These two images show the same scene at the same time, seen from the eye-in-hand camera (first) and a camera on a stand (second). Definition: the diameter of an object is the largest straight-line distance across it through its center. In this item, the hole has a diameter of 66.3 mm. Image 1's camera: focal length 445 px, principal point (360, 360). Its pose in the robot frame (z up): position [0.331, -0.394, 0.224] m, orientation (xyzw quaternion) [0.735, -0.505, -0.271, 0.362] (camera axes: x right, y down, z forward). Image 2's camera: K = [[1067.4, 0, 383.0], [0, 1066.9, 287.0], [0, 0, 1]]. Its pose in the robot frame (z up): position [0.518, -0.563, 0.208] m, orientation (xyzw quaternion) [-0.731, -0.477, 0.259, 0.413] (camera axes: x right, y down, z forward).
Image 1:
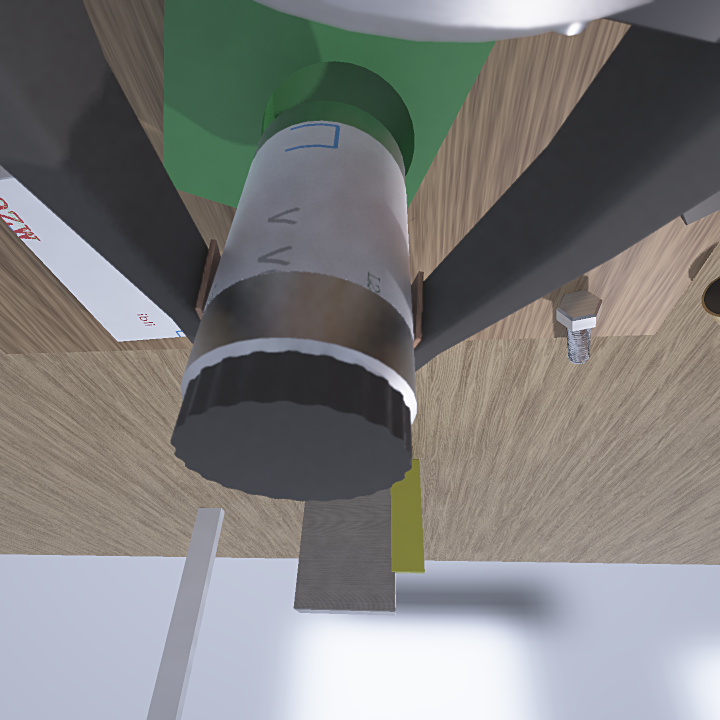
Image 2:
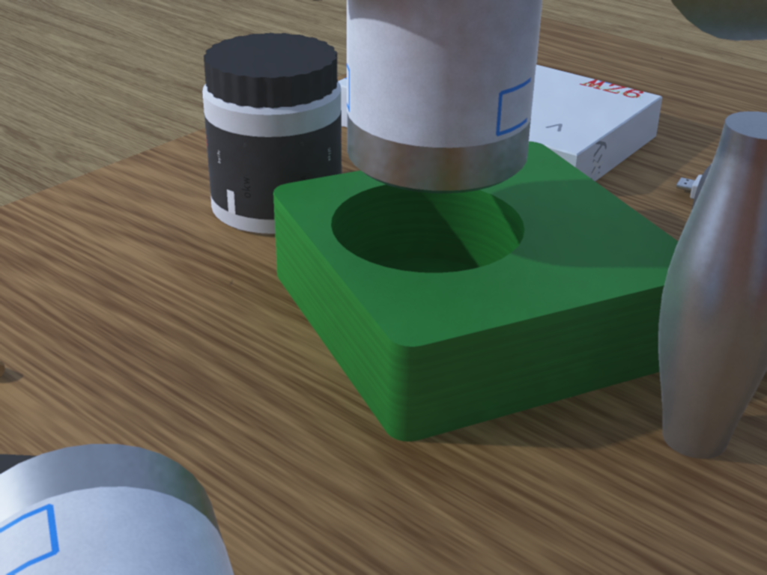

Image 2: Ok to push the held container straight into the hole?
Yes. It's lined up and straight, so guide it straight in.
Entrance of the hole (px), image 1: (338, 147)
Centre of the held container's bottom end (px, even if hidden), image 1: (330, 177)
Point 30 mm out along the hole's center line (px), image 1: (333, 187)
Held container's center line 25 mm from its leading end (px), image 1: (325, 215)
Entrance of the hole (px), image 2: (427, 223)
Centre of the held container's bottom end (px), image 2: (436, 155)
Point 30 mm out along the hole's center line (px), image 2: (430, 142)
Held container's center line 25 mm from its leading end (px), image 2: (440, 84)
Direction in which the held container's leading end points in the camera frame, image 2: [-0.02, 0.85, 0.53]
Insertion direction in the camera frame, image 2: [-0.02, 0.85, 0.52]
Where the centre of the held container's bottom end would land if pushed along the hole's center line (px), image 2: (433, 223)
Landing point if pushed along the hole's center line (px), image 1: (334, 143)
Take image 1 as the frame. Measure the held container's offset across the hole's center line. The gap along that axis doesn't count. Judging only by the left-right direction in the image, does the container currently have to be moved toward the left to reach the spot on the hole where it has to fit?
No
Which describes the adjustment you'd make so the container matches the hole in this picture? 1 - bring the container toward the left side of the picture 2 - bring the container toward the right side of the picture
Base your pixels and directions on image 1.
2
